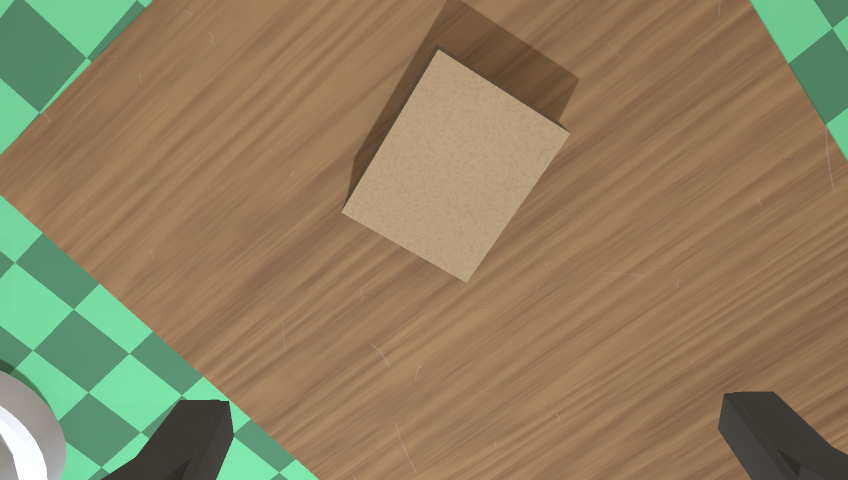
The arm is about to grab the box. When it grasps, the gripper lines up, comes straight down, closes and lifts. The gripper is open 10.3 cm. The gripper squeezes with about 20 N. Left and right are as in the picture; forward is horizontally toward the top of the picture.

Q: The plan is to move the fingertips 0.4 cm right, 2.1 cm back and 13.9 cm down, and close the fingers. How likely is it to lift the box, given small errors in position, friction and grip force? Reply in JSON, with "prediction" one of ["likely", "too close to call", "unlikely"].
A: {"prediction": "unlikely"}

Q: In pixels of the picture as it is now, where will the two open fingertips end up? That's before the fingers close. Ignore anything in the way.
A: (335, 255) and (580, 252)

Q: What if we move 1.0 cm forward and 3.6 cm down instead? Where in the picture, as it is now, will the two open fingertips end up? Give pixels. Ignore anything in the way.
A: (266, 297) and (666, 291)
